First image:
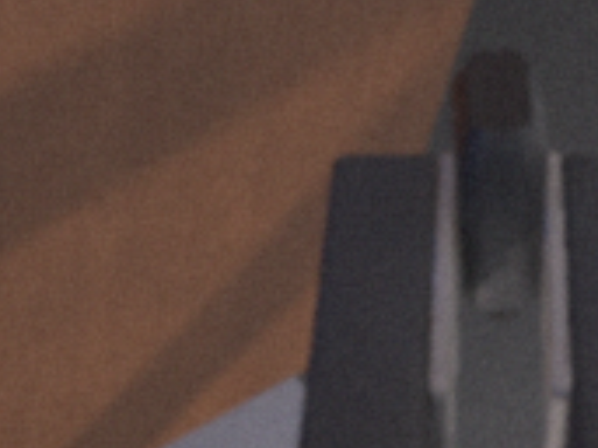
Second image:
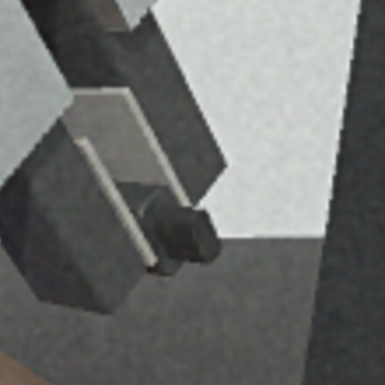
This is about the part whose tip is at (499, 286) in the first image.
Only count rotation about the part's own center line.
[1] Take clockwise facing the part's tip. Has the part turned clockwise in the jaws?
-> yes
